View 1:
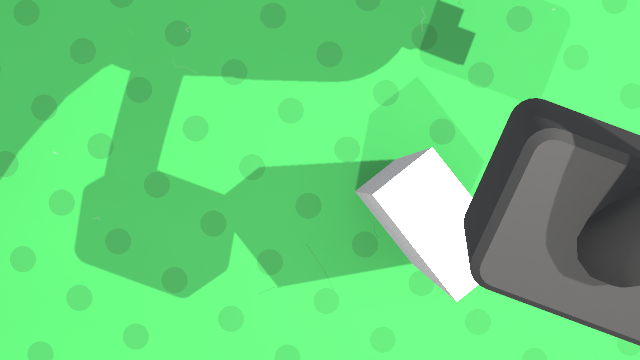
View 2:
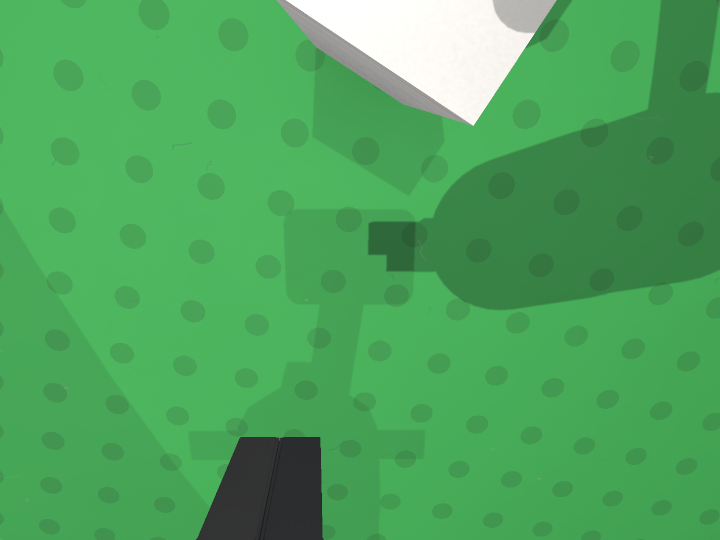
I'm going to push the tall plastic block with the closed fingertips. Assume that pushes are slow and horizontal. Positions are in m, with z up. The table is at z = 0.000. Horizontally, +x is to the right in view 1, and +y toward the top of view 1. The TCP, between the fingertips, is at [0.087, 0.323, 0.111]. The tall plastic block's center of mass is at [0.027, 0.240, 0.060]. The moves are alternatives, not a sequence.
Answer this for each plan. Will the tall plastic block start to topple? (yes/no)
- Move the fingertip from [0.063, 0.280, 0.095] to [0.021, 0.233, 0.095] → yes
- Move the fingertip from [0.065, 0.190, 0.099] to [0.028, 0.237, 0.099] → yes
